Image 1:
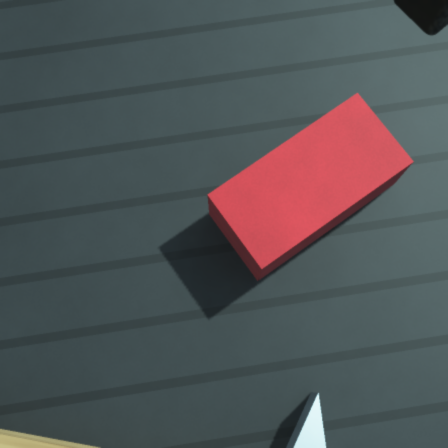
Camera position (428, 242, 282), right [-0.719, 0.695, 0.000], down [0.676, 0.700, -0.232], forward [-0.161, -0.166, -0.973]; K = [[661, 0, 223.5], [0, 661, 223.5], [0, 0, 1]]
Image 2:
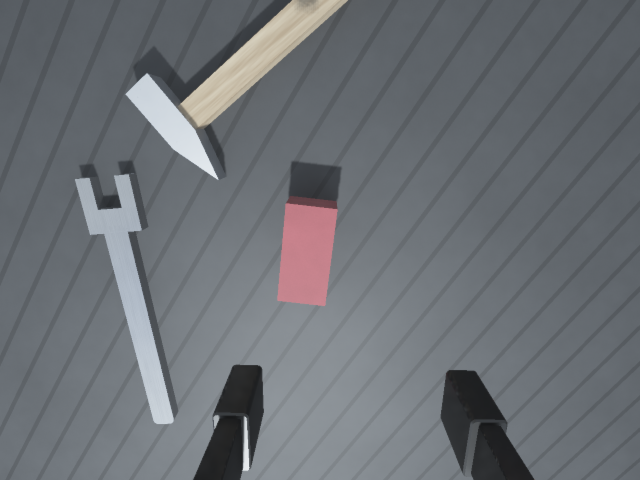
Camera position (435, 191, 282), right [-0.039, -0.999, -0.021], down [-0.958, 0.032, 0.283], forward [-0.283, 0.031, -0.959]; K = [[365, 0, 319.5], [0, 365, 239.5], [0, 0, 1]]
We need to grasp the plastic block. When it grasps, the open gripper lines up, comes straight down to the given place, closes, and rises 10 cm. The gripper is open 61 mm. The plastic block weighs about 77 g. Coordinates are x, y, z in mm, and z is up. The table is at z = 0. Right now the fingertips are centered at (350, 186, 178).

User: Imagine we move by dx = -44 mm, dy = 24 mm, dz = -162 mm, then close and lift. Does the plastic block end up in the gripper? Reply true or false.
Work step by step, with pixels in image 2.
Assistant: Open fingertips: (272, 299) and (348, 301)
Their height above the table: 16 mm
Way in: clear.
The fingers overlap it by 15 mm from their tips.
Width at the pads: 35 mm
Once gripped, the pads press on it head-on.
Weight: about 77 g
Center of mass: (307, 250), 37 mm horizontally from the middle of where it's gripped
The pads can hold that.
Answer: true

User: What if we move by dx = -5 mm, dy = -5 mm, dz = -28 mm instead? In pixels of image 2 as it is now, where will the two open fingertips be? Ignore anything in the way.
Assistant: (288, 354) and (434, 357)

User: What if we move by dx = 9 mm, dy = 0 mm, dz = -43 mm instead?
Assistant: (277, 308) and (414, 311)
